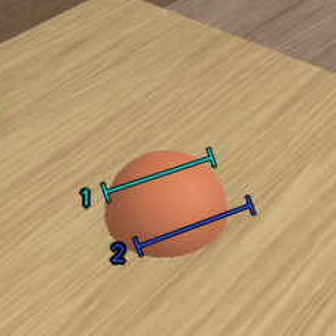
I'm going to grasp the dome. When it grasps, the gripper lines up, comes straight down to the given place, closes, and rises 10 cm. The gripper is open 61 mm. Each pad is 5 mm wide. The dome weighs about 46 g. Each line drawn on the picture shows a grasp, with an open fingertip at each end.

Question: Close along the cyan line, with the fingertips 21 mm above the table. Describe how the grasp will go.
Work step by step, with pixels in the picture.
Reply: Open fingertips: (105, 192) and (211, 157)
Way in: clear.
The fingers overlap it by 12 mm from their tips.
They meet a corner or a slope.
That's too steep for friction to hold.
Answer: It slips out of the fingers as they lift.
